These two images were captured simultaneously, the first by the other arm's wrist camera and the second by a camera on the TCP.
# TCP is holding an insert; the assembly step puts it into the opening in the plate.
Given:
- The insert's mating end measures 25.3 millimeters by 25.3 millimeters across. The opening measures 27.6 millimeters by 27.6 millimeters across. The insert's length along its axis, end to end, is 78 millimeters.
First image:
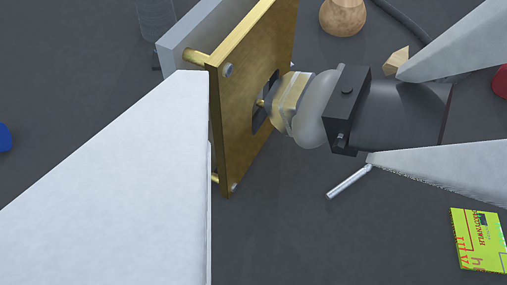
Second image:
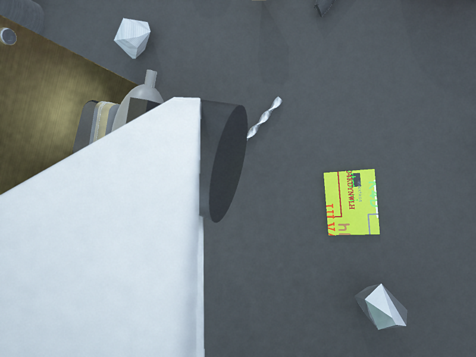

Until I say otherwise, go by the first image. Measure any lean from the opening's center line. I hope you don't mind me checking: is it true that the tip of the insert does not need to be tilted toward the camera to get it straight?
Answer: No
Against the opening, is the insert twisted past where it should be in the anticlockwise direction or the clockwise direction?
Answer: anticlockwise
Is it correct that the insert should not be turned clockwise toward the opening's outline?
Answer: No
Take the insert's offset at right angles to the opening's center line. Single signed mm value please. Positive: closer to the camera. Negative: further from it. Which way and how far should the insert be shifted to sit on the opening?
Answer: 2
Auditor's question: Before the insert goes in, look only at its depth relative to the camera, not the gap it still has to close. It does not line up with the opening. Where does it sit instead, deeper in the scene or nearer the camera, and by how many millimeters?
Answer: Deeper in the scene, 2 mm
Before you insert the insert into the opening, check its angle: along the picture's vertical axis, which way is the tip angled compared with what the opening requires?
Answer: Down
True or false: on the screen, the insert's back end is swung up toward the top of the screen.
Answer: True
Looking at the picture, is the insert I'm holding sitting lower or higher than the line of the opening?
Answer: higher
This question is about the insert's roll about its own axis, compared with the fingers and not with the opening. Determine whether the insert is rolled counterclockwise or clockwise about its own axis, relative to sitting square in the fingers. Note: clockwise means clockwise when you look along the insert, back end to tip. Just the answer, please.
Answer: clockwise
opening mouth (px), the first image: (265, 102)
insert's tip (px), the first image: (275, 102)
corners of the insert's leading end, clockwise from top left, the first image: (277, 77), (286, 102), (273, 126), (262, 102)
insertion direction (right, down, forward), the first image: [-0.88, -0.39, 0.26]
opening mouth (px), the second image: (101, 133)
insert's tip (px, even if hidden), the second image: (109, 129)
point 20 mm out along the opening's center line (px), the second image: (134, 144)
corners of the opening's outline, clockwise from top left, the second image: (86, 99), (125, 112), (113, 162), (71, 158)
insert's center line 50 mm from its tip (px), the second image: (175, 149)
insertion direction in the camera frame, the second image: [-0.92, -0.29, 0.28]
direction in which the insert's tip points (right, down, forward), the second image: [-0.77, -0.25, 0.59]
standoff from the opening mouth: 4 mm
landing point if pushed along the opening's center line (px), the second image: (103, 127)
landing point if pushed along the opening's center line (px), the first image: (268, 99)
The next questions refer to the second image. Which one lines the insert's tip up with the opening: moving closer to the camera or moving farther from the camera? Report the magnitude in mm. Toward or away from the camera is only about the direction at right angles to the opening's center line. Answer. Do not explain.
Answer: 0 mm
